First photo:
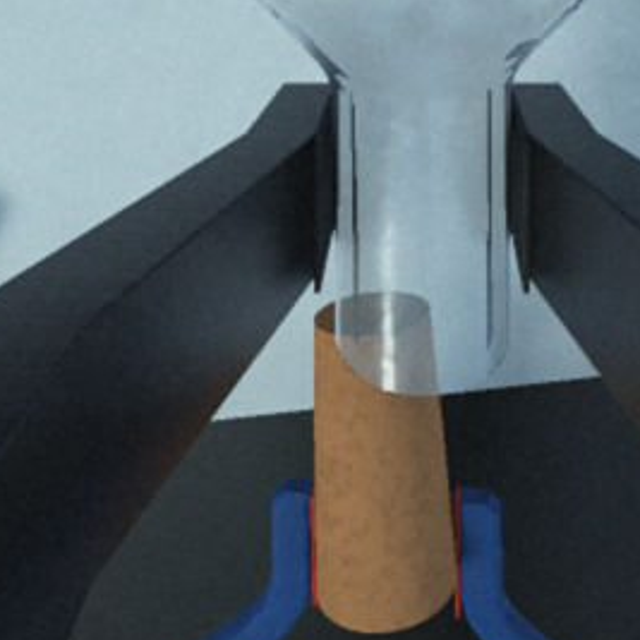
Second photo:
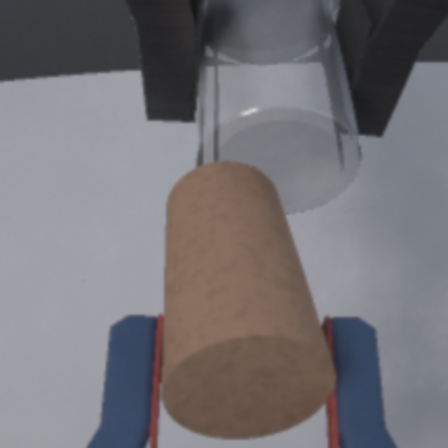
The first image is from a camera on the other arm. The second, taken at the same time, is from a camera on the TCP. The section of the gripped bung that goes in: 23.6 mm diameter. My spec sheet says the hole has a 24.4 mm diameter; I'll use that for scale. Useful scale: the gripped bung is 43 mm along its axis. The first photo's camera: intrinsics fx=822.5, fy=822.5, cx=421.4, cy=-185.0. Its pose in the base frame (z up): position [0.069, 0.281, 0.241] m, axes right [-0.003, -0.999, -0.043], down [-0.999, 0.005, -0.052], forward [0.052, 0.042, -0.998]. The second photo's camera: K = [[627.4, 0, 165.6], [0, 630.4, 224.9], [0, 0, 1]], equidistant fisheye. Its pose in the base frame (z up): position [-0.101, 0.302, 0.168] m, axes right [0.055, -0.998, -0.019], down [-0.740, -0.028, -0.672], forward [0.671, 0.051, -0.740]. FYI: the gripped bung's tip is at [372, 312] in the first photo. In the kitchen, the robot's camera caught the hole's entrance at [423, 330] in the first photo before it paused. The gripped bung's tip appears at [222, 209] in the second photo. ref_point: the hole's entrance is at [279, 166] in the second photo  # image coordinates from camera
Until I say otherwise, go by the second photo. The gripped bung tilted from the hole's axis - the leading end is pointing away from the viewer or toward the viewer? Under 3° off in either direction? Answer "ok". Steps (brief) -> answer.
If it were straight, the gripped bung would be seen about 53° from end-on
It's seen about 38° from end-on
Its tail end leans 53 - 38 = 15° toward the viewer, so its leading end points away from the viewer
Answer: Away

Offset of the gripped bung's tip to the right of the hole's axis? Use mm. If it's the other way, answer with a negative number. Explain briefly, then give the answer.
Leading end at [222, 209], hole at [279, 166]
Gap along the axis ≈ 3.4 mm
Pushed straight in, it lands at [222, 195]
Its miss has a component of 57.7 px to the left
Scale that way ≈ 5.24 px/mm
Offset = 57.7 / 5.24 = 11.0 mm
Answer: -11.0

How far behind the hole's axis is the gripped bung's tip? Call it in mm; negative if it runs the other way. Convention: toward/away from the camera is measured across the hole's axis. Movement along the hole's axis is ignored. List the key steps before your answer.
The second photo: leading end at [222, 209], hole at [279, 166]
The first photo: leading end at [372, 312], hole at [423, 330]
Let g be the gap along the axis, d the offset away from the second photo's camera, and s the offset to the right in the second photo
s ≈ -11.0 mm
In the second photo it looks 7.3 mm out along the axis: 0.76 g + 0.65 d + 0.04 s = 7.3
In the first photo it looks -2.9 mm out along the axis: 0.81 g - 0.58 d + 0.09 s = -2.9
Solving: g = 3.4 mm, d = 8.0 mm
Answer: 8.0

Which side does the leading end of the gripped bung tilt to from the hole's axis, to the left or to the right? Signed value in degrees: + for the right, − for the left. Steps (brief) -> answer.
Leading end at [222, 209]
30 mm back along its center line: [240, 325]
If it were straight, that would be at [222, 353]
The difference has a component of 20.0 px to the right
At about 6.16 px/mm, that's 20.0 / 6.16 = 3.2 mm
Its tail end leans asin(3.2 / 30) = 6° that way, so its leading end points to the left
Answer: -6
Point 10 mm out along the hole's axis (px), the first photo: [423, 383]
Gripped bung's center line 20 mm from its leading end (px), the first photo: [378, 431]
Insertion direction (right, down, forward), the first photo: [-0.01, -1.00, -0.07]
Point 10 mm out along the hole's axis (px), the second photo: [282, 210]
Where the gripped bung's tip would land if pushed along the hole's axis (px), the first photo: [371, 295]
